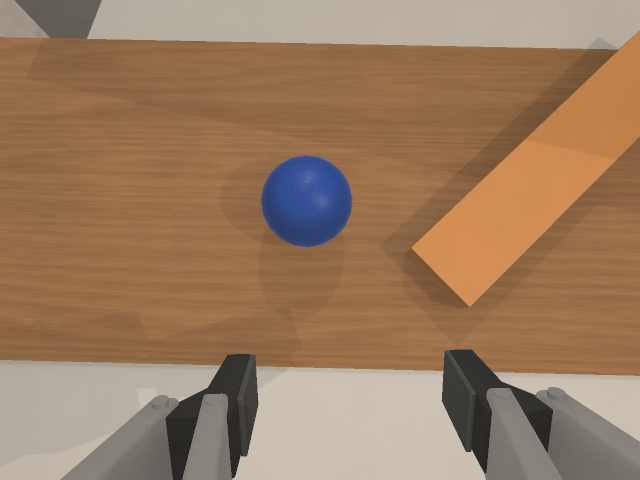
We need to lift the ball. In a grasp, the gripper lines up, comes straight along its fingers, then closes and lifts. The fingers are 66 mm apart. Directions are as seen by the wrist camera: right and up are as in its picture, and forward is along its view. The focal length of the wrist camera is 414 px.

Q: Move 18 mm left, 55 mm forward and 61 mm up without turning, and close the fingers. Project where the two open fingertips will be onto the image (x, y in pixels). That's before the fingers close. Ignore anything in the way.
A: (237, 215) and (373, 213)

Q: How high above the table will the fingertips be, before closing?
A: 42 mm

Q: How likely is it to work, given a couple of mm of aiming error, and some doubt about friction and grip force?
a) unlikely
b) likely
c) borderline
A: a
